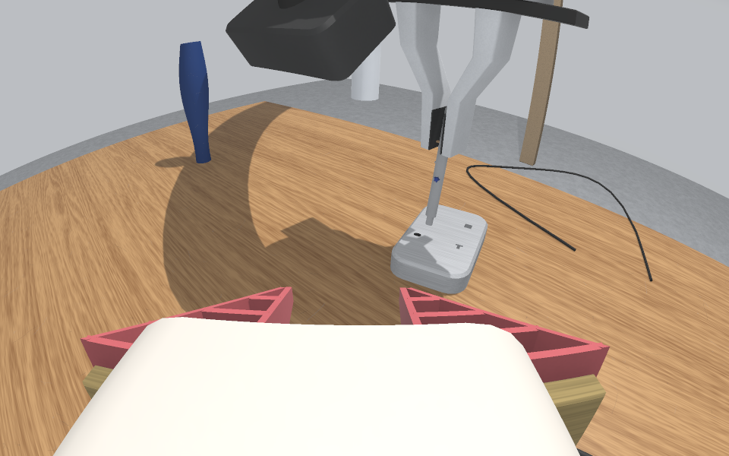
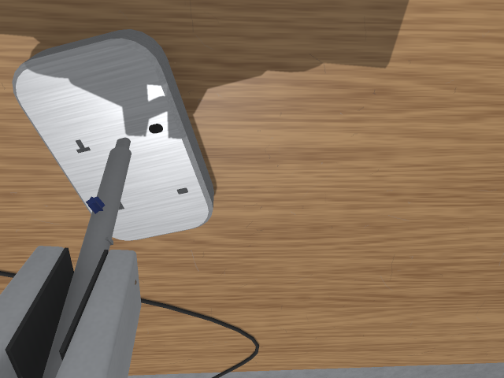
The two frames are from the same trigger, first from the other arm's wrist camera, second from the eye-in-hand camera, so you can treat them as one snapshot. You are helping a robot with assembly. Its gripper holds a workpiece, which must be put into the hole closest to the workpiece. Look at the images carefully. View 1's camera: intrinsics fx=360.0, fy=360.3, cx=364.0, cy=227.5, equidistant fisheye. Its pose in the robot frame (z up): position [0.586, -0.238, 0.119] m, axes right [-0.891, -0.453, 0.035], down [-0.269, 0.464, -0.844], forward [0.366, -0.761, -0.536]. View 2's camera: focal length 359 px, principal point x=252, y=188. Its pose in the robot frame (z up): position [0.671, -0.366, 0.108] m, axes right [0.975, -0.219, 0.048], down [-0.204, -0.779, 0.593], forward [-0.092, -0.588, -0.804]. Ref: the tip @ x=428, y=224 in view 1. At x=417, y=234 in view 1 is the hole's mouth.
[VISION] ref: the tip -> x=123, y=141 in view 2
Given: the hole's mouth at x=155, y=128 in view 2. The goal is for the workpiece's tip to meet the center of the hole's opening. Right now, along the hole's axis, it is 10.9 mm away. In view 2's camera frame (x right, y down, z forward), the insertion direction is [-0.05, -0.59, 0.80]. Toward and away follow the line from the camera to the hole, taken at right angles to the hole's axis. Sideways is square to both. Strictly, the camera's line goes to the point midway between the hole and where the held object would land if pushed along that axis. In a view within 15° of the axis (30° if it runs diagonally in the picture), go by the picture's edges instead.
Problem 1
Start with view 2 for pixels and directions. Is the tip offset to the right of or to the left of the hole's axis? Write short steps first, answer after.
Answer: Tip at x=123, y=141, hole at x=155, y=128
Gap along the axis ≈ 10.9 mm
Pushed straight in, it lands at x=132, y=124
Its miss has a component of 23.5 px to the left
Scale that way ≈ 3.33 px/mm
Offset = 23.5 / 3.33 = 7.1 mm
So: left
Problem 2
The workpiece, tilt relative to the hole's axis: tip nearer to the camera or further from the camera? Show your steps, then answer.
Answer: If it were straight, the workpiece would be seen about 33° from end-on
It's seen about 41° from end-on
Its rear end leans 41 - 33 = 8° further from the camera, so its tip points nearer to the camera
So: nearer
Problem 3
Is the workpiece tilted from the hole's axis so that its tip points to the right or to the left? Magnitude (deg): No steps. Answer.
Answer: left, 6 deg
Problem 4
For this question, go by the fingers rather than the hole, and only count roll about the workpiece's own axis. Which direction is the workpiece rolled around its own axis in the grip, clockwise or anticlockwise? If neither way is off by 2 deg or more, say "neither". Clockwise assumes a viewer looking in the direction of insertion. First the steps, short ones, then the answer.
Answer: Across its tip, its midline runs from x=117, y=142 to x=130, y=139
Square in the fingers, that would run from x=116, y=141 to x=130, y=141
So it's rolled about 20° anticlockwise
So: anticlockwise
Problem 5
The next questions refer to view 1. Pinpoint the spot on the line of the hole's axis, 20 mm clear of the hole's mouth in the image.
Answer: x=421, y=205
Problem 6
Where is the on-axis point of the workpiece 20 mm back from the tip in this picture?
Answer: x=435, y=191
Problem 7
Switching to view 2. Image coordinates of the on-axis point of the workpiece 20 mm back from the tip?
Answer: x=110, y=191
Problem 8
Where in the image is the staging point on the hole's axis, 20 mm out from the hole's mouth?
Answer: x=143, y=162
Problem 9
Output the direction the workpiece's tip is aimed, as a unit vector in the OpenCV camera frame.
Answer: [-0.07, -0.73, 0.68]
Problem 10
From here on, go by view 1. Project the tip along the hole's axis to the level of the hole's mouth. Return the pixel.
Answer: x=426, y=240
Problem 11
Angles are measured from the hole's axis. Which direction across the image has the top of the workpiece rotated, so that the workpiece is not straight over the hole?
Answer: Right
